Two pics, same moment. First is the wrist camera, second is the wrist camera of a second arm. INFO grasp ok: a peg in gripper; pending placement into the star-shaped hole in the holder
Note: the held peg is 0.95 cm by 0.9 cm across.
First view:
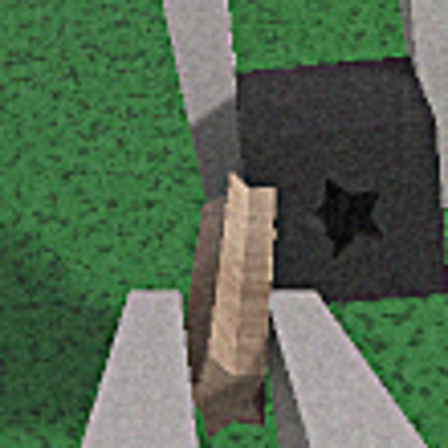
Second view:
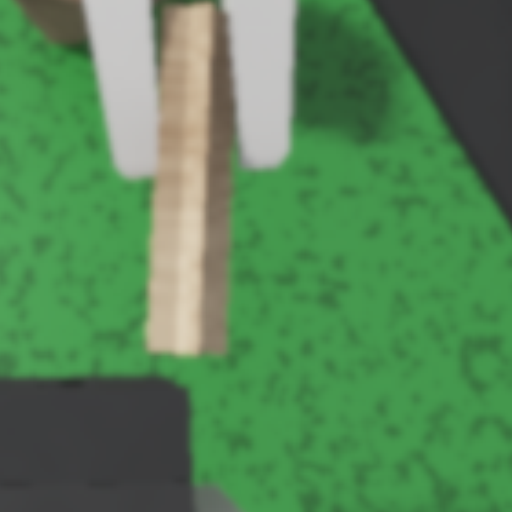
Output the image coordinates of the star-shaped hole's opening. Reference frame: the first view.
[345, 217]

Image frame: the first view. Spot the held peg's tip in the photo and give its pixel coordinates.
[242, 207]

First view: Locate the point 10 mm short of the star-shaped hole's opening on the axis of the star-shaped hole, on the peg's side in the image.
[353, 255]

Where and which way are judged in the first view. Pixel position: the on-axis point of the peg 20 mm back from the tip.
[234, 289]

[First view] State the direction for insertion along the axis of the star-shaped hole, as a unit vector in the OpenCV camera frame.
[0.05, -0.24, 0.97]

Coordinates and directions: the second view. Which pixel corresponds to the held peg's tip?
[182, 351]

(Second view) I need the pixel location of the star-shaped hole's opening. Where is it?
[71, 383]

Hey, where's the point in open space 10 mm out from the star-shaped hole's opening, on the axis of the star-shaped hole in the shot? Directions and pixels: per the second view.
[69, 299]

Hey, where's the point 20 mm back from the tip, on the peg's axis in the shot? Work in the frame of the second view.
[189, 181]

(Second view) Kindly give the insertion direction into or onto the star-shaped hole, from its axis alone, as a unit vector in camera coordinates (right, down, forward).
[0.02, 0.99, -0.12]

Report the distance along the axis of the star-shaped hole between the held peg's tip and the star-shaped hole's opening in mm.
4 mm

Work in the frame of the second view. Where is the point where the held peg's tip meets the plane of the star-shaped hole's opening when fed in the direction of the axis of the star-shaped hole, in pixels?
[183, 383]

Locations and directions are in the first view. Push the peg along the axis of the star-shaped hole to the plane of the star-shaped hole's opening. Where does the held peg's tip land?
[241, 194]

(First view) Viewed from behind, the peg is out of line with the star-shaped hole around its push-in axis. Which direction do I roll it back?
Counterclockwise

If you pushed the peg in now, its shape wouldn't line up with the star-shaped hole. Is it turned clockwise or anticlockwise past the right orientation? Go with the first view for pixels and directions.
It's turned clockwise past it.

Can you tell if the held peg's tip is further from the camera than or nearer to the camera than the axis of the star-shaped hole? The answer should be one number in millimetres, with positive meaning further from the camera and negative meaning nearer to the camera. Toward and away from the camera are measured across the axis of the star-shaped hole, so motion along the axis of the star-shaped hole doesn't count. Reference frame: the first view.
-5

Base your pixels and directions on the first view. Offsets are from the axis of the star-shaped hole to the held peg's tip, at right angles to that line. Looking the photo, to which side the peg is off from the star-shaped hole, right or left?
Left

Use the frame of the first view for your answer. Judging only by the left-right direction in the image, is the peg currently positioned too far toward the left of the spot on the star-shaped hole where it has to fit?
Yes

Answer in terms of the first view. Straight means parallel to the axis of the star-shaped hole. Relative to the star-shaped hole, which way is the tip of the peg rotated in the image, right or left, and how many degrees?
Right, 4 degrees

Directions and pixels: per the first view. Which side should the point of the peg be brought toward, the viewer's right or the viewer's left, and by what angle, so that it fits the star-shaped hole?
The viewer's left, 4°

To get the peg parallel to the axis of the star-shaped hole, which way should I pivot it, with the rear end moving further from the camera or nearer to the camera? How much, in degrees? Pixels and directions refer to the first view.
0 degrees
